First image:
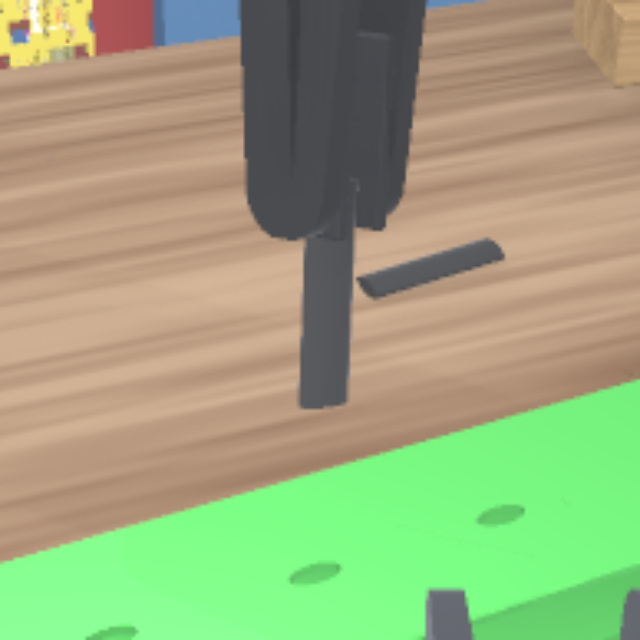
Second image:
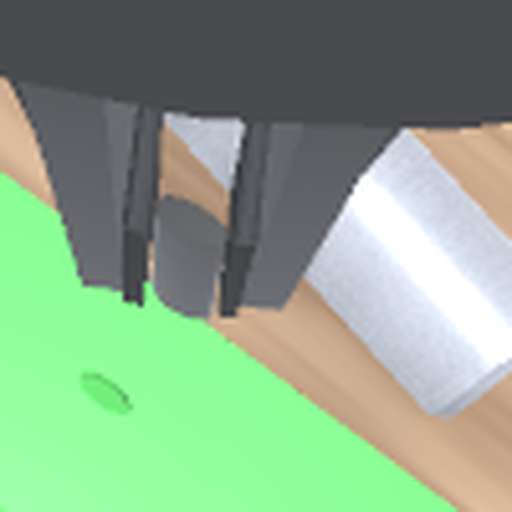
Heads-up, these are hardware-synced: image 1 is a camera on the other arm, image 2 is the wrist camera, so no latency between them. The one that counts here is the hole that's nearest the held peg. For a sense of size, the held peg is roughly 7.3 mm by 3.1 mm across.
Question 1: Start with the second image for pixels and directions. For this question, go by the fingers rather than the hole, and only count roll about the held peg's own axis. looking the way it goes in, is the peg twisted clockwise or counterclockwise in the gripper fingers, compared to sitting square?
clockwise
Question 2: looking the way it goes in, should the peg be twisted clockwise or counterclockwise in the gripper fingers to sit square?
counterclockwise
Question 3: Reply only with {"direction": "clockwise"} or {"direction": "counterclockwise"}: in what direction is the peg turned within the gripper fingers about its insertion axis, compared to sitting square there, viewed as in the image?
{"direction": "clockwise"}
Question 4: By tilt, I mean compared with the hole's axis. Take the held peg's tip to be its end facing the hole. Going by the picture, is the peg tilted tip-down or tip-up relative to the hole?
tip-up
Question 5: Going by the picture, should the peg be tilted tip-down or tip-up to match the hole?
tip-down
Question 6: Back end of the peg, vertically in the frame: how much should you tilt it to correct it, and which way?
10°, up
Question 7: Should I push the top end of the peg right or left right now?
Right
